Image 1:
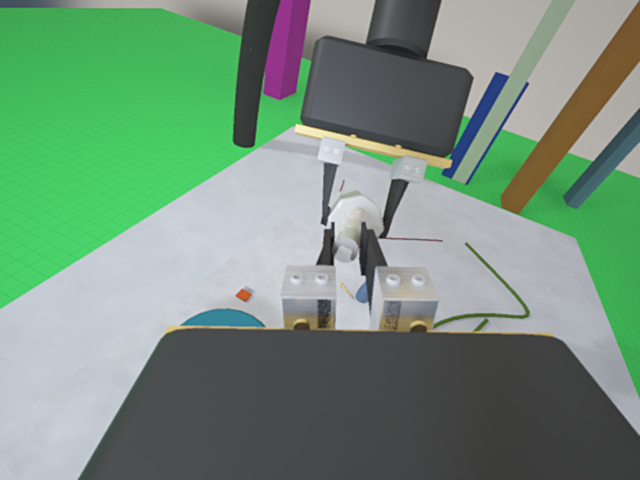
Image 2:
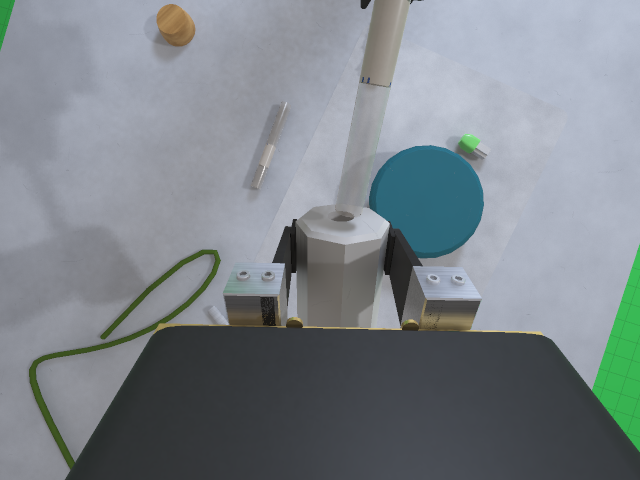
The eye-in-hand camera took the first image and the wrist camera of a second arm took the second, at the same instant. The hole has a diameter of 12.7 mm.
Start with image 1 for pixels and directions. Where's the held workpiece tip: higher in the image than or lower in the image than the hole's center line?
higher
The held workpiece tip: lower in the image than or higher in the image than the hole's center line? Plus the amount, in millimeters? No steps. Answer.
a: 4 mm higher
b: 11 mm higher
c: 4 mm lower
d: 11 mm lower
b
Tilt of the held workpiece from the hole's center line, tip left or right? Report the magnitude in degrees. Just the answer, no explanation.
right, 8 deg
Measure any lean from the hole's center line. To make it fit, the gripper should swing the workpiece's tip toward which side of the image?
Left
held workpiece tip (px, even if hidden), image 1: (358, 214)
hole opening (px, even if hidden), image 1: (356, 227)
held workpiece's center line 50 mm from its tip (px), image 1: (353, 227)
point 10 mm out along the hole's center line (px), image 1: (357, 230)
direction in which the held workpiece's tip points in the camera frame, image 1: [0.17, -0.24, 0.96]
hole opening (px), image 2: (340, 216)
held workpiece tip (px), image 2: (348, 212)
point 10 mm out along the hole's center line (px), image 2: (341, 195)
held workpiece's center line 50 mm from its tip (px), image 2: (375, 82)
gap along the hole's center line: 6 mm
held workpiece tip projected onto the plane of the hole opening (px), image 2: (347, 226)
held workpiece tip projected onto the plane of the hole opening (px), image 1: (357, 212)
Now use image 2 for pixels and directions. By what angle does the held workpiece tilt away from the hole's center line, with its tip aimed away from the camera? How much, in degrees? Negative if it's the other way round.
-3
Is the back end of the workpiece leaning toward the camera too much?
No
